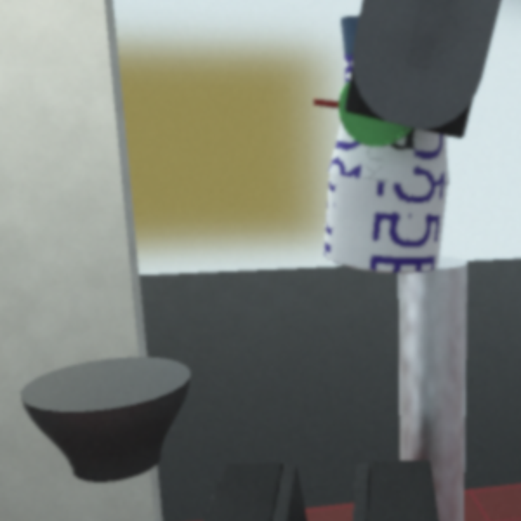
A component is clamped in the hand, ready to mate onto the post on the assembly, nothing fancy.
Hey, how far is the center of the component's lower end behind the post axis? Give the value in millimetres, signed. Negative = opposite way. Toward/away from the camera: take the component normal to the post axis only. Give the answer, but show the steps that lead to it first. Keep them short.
Bottom at [381, 260], post at [433, 262]
Gap along the axis ≈ 1.7 mm
Pushed straight on, it lands at [381, 270]
Its miss has a component of 8.0 px toward the viewer
Scale that way ≈ 1.06 px/mm
Offset = 8.0 / 1.06 = 7.5 mm
Answer: -7.5
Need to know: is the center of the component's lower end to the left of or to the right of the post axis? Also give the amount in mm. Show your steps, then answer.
Bottom at [381, 260], post at [433, 262]
Gap along the axis ≈ 1.7 mm
Pushed straight on, it lands at [381, 270]
Its miss has a component of 51.5 px to the left
Scale that way ≈ 5.7 px/mm
Offset = 51.5 / 5.7 = 9.0 mm
Answer: Left, 9.0 mm
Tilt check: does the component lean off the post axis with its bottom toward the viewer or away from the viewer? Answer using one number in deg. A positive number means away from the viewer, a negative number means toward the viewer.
0
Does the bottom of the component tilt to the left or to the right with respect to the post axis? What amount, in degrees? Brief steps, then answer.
Bottom at [381, 260]
20 mm back along its center line: [393, 140]
If it were straight, that would be at [379, 139]
The difference has a component of 13.2 px to the right
At about 6.13 px/mm, that's 13.2 / 6.13 = 2.2 mm
Its tail end leans asin(2.2 / 20) = 6° that way, so its bottom points to the left
Answer: Left, 6°
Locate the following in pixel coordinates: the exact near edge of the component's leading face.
[379, 272]
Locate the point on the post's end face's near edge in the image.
[434, 268]
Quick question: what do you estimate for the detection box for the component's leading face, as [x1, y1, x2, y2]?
[323, 249, 438, 273]
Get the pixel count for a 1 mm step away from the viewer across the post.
1.0
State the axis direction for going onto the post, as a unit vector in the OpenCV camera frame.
[0.00, 0.97, 0.23]
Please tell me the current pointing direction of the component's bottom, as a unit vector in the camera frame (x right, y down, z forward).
[-0.10, 0.97, 0.23]
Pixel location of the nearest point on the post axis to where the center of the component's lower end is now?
[433, 253]
